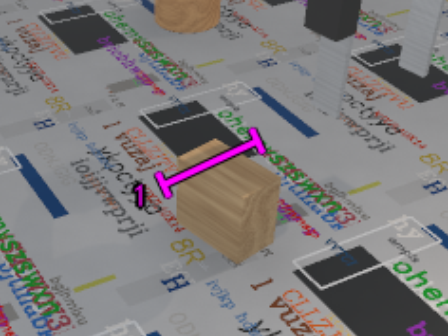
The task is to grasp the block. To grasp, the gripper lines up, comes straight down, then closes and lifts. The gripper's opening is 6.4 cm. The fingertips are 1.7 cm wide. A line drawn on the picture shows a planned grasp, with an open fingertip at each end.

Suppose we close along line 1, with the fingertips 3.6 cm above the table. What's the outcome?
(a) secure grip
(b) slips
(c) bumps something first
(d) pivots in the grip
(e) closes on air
a
